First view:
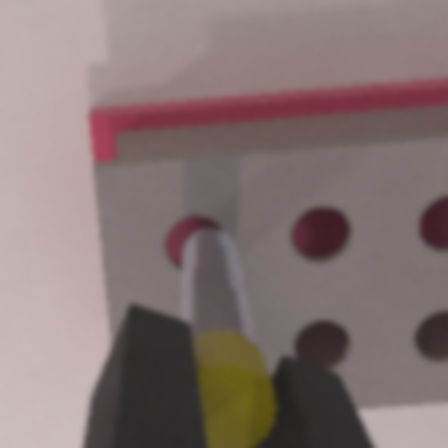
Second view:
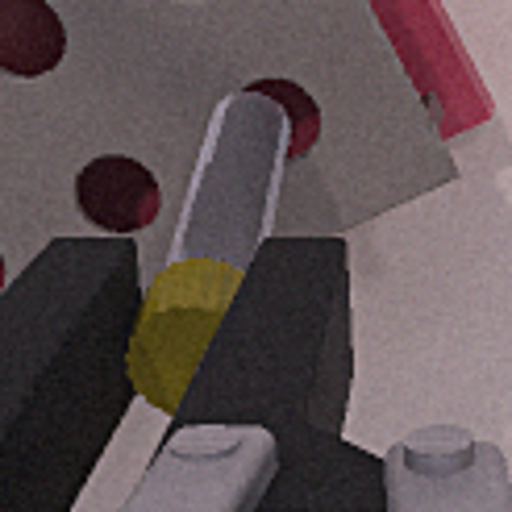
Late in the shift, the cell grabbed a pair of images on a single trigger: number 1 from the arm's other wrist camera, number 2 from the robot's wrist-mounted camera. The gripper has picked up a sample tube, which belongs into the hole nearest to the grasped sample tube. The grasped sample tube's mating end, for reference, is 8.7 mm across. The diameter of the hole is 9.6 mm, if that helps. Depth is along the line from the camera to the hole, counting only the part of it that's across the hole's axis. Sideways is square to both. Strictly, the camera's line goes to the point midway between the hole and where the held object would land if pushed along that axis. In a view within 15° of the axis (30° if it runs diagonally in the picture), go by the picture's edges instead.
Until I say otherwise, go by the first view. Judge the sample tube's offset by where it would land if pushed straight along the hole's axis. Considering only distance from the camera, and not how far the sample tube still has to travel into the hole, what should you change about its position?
Move it closer to the camera
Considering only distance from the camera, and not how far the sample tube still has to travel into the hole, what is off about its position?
It is too far from the camera
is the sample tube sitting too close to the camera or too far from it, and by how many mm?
too far from the camera, 1.3 mm
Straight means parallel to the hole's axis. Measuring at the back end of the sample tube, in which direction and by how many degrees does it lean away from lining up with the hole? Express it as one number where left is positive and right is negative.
+2°
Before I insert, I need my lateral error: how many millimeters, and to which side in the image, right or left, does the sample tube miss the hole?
2.1 mm, right
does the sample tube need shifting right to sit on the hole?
no
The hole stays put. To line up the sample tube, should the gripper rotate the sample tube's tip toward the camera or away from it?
Rotate the tip 6° toward the camera.
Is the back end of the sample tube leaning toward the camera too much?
Yes
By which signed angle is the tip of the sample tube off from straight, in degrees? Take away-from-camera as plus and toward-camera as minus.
+6°
